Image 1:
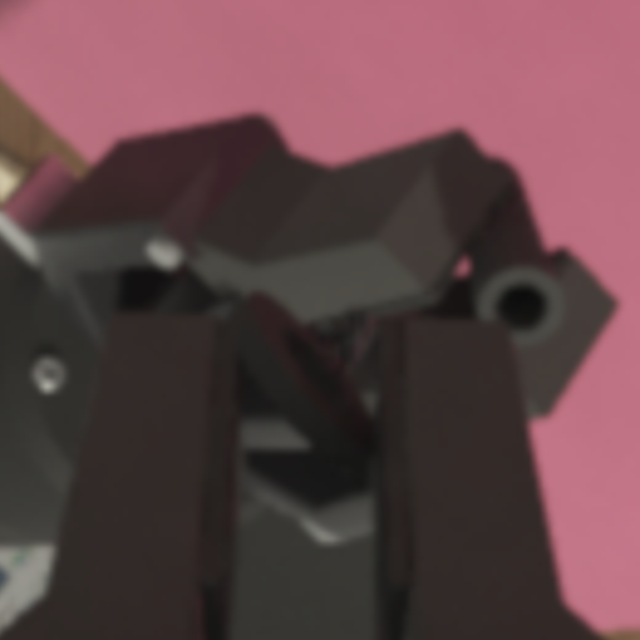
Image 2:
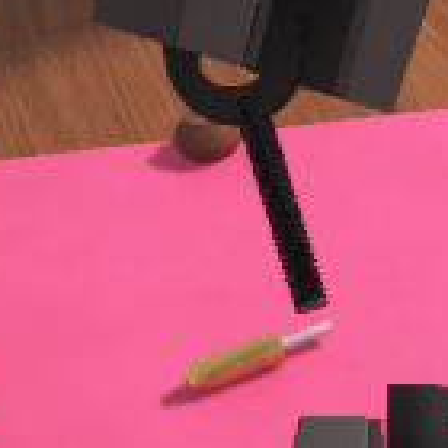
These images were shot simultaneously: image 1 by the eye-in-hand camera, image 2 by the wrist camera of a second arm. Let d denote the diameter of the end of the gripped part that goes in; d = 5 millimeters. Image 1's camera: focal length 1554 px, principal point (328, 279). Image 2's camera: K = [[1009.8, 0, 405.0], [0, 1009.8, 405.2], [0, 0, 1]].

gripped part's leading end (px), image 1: (355, 328)
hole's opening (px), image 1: (521, 307)
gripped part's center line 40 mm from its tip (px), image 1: (299, 387)
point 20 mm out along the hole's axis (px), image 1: (542, 382)
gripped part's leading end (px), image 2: (312, 308)
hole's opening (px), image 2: (422, 385)
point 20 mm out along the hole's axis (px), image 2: (426, 248)
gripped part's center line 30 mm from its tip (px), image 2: (249, 99)
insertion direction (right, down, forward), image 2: [-0.02, 1.00, 0.00]
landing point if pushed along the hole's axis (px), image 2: (310, 380)
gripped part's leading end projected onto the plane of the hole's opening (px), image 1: (353, 294)
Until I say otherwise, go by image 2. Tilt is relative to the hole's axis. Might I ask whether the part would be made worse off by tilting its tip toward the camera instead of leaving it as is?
Yes
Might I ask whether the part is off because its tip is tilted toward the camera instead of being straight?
Yes
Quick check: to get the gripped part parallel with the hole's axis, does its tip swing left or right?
left
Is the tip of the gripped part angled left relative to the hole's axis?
no
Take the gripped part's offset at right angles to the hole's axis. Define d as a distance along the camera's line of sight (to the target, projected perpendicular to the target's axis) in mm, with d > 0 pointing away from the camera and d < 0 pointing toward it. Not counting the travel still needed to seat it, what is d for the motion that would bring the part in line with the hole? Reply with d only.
13
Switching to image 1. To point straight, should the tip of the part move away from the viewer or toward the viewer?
toward
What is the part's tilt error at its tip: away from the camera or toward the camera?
The tip is off by 19° away from the camera.
